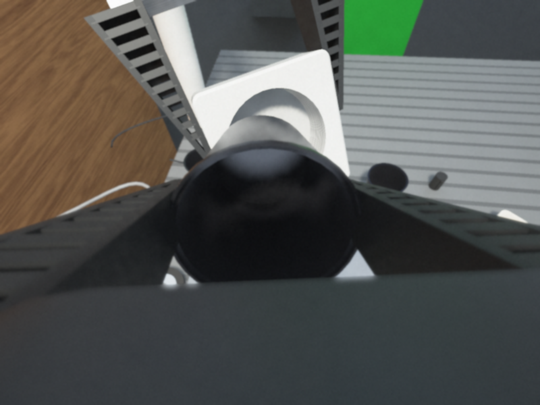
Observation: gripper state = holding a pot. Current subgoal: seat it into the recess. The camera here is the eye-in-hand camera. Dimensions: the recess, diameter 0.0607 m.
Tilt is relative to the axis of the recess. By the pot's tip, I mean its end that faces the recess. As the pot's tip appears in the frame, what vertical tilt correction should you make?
Tip tilted down
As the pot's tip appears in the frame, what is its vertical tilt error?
Tip tilted up
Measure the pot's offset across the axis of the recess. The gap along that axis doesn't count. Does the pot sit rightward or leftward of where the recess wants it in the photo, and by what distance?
Leftward, 16 mm
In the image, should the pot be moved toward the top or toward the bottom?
Top
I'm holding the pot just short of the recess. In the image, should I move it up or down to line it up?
up
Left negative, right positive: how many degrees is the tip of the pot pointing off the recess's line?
13°
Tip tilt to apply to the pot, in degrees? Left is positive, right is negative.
+13°
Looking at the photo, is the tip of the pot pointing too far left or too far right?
It's pointing too far right.
